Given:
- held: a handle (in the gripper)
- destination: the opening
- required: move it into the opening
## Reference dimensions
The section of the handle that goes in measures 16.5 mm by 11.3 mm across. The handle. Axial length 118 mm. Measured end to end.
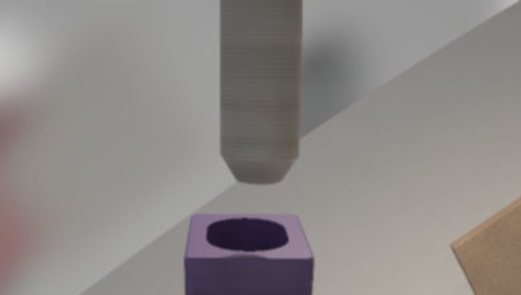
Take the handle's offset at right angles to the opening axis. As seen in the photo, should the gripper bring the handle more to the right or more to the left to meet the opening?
It should bring it more to the left.

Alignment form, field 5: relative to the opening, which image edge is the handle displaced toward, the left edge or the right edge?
Right edge

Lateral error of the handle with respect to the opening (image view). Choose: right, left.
Right

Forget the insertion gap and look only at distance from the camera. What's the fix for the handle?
Move it away from the camera.

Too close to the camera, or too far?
Too close.
